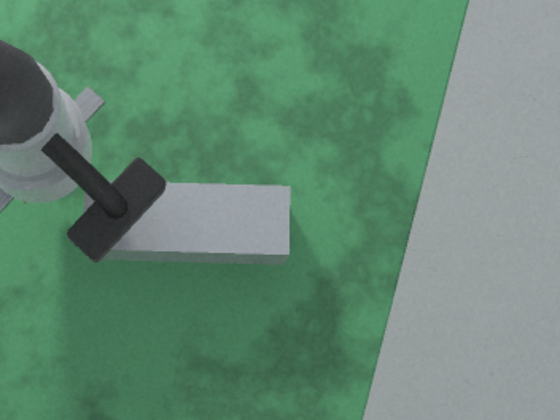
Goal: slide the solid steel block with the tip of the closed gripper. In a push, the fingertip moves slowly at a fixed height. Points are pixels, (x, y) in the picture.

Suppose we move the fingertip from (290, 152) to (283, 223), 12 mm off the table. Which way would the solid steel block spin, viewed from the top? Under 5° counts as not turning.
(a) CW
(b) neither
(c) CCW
a
